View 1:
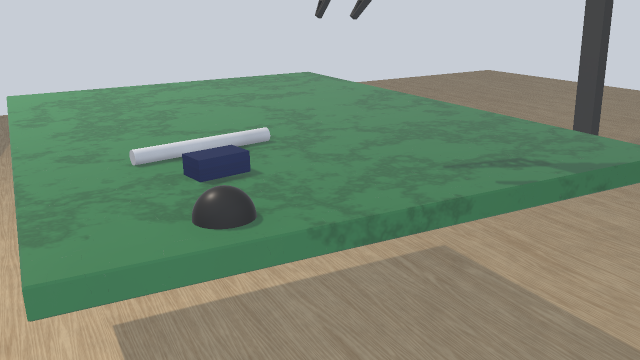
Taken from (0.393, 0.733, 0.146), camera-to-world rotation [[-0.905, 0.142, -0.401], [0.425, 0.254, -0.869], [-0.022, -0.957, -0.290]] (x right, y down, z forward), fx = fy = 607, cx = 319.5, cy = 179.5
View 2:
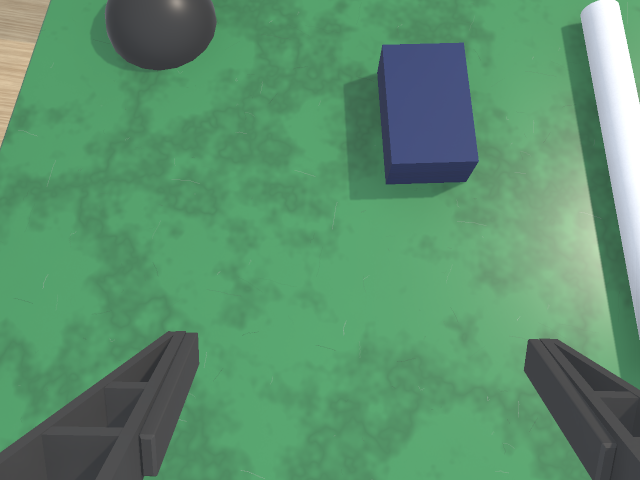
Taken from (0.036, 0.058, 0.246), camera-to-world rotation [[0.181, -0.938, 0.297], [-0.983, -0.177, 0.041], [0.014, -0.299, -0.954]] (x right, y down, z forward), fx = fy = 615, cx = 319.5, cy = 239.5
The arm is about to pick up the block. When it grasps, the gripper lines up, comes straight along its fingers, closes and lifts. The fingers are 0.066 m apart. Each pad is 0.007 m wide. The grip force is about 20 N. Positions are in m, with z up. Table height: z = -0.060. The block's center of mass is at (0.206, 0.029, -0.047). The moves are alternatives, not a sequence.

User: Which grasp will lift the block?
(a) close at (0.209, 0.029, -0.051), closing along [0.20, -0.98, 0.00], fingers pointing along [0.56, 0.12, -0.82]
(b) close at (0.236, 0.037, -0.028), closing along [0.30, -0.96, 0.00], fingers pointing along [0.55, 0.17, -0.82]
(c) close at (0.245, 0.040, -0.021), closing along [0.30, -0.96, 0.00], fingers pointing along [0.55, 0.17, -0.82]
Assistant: (a)

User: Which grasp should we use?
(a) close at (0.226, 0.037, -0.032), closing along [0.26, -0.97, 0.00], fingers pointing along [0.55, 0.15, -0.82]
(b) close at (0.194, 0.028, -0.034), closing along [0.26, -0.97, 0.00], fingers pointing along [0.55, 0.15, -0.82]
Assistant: (b)

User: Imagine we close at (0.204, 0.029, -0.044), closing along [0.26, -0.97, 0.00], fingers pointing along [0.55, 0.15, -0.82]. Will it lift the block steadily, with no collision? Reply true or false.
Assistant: true

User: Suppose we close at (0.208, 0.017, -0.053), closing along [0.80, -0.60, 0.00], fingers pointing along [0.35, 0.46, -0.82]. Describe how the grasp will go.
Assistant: A finger hits the block on the way in.

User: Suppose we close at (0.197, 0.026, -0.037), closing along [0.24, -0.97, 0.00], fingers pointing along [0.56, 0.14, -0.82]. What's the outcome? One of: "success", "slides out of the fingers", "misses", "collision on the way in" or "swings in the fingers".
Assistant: success

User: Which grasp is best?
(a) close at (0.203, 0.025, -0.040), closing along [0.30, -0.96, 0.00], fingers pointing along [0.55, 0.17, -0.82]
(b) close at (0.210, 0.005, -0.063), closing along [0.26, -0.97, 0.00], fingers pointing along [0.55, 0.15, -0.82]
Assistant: (a)

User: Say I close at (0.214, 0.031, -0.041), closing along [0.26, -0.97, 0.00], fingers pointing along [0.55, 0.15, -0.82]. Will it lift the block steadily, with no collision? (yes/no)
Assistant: yes
